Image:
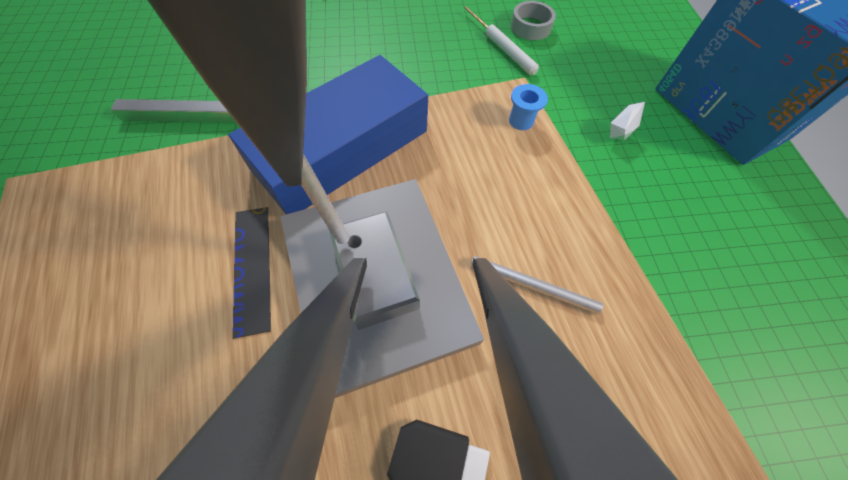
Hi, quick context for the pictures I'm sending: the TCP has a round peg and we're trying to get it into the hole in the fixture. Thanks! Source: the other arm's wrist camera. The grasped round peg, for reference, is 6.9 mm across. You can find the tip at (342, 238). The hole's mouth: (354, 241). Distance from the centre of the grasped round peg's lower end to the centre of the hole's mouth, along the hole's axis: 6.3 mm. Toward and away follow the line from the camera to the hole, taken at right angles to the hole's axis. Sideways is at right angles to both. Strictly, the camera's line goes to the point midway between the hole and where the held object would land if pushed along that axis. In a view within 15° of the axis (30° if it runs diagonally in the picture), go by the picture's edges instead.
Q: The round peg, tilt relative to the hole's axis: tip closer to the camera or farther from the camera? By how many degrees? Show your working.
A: Tip at (342, 238)
30 mm back along its center line: (319, 199)
If it were straight, that would be at (331, 205)
The difference has a component of 10.1 px farther from the camera
At about 1.94 px/mm, that's 10.1 / 1.94 = 5.2 mm
Its upper end leans asin(5.2 / 30) = 10° that way, so its tip points closer to the camera
Answer: 10 degrees closer

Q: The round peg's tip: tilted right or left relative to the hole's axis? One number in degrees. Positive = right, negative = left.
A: 7
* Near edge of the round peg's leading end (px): (344, 243)
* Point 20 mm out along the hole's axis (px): (348, 222)
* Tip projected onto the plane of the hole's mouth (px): (345, 244)
